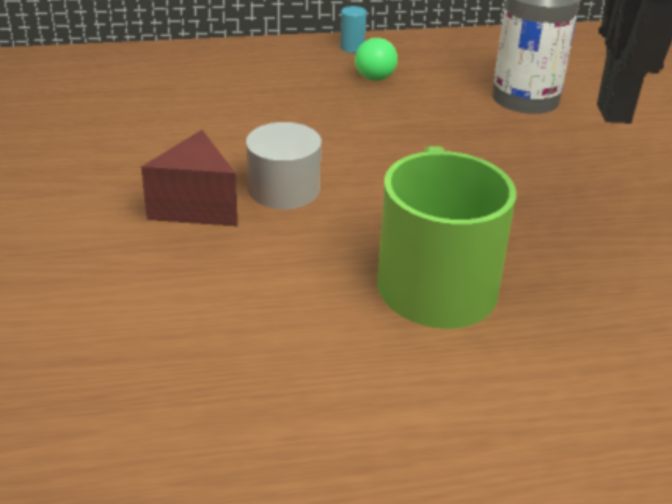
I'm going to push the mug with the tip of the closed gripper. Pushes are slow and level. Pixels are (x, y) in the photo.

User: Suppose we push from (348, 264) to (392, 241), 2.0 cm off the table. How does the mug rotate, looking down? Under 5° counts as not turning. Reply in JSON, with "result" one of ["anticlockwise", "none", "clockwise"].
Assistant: {"result": "clockwise"}
